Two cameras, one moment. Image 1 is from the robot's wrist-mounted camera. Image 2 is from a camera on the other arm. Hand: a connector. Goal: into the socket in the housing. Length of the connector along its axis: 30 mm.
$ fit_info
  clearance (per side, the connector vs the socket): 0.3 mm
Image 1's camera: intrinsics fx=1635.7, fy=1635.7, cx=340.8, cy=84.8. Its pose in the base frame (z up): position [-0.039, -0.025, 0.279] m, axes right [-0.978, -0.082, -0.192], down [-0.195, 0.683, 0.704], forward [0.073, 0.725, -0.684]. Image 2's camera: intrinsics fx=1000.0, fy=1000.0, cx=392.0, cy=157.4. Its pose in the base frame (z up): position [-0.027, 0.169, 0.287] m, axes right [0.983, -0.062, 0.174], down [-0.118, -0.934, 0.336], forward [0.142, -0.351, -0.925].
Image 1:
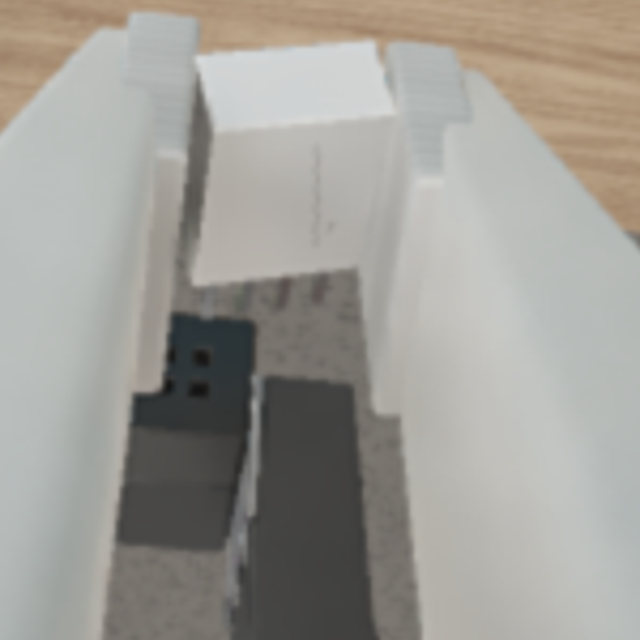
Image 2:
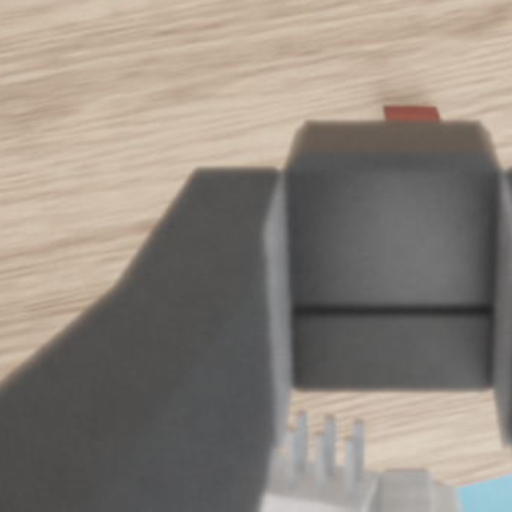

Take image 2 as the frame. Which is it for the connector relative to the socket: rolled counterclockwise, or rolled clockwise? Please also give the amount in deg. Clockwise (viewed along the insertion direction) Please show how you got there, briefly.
Across its tip, its midline runs from (263, 415) to (358, 430)
Matched to the socket, that would run from (260, 422) to (360, 422)
So it's rolled about 15° counterclockwise
=> counterclockwise, 15 deg
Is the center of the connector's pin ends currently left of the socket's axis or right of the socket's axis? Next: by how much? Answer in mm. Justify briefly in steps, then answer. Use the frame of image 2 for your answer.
Tip at (310, 422), socket at (392, 359)
Gap along the axis ≈ 10.1 mm
Pushed straight in, it lands at (307, 345)
Its miss has a component of 84.4 px left
Scale that way ≈ 9.06 px/mm
Offset = 84.4 / 9.06 = 9.3 mm
=> left, 9.3 mm
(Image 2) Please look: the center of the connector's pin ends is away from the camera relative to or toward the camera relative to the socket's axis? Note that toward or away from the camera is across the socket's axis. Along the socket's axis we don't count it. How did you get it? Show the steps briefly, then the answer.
Image 2: tip at (310, 422), socket at (392, 359)
Image 1: tip at (257, 290), socket at (147, 367)
Let g be the gap along the axis, d the offset away from image 2's camera, and s the offset to the right in image 2
s ≈ -9.3 mm
In image 2 it looks 7.1 mm out along the axis: 0.87 g - 0.5 d - 0.02 s = 7.1
In image 1 it looks 7.9 mm out along the axis: 0.52 g + 0.85 d + 0.05 s = 7.9
Solving: g = 10.1 mm, d = 3.7 mm
=> away
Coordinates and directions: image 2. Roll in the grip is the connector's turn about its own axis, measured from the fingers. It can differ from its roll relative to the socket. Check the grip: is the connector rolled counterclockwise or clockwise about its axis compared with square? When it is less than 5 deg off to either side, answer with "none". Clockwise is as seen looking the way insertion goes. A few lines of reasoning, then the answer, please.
Across its tip, its midline runs from (263, 415) to (358, 430)
Square in the fingers, that would run from (260, 422) to (360, 422)
So it's rolled about 15° counterclockwise
=> counterclockwise
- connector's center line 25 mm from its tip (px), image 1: (289, 121)
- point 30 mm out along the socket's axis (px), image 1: (166, 177)
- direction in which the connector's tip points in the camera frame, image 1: [-0.14, 0.65, 0.74]
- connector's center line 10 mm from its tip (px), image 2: (312, 495)
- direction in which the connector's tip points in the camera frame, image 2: [0.00, -0.95, -0.32]
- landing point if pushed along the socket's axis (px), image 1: (246, 348)
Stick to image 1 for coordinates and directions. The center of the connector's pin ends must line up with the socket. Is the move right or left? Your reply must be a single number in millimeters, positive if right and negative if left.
-9.3
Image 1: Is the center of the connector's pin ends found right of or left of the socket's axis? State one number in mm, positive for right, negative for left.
9.3
